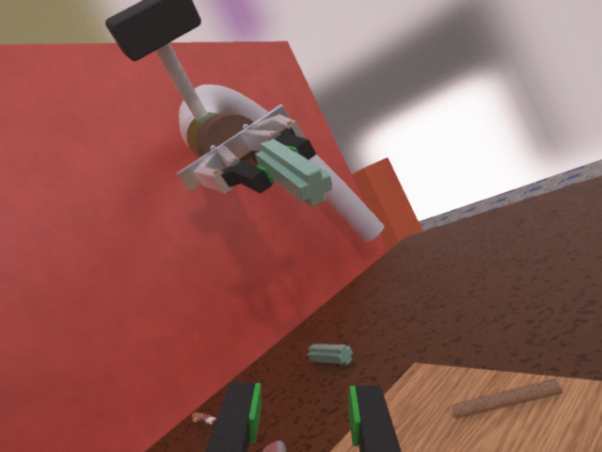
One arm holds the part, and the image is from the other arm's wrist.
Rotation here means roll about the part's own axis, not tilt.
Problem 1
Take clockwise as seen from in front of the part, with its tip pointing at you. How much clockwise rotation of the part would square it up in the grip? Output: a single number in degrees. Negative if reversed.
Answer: -14
